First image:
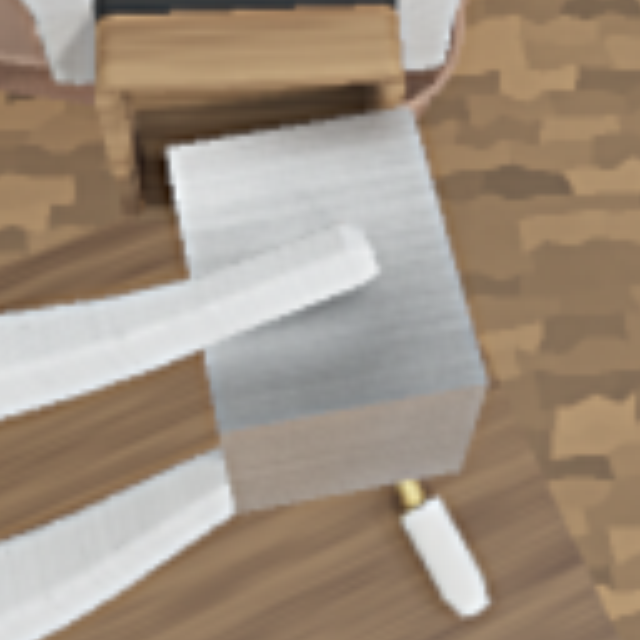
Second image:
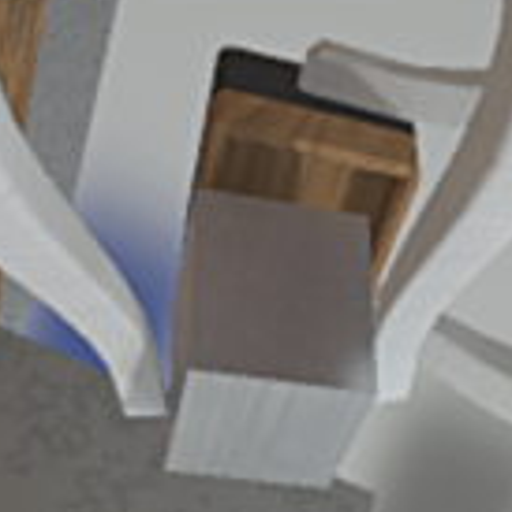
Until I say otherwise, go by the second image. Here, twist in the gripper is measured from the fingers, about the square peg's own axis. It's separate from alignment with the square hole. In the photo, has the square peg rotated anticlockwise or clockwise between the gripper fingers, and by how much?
It has rotated 14° clockwise between the fingers.

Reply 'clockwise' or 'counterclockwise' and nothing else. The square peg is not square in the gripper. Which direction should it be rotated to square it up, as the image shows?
counterclockwise

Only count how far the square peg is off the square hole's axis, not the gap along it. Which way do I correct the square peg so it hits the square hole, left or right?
right

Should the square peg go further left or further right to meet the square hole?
right

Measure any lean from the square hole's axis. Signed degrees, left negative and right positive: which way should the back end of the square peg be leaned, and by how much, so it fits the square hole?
-2°

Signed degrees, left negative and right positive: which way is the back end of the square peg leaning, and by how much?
+2°

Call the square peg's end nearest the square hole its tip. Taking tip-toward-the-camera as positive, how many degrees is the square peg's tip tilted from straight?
9 degrees

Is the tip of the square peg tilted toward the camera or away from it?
toward

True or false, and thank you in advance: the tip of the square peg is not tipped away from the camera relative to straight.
True

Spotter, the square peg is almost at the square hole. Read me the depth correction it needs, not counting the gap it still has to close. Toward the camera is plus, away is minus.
+3.8 mm
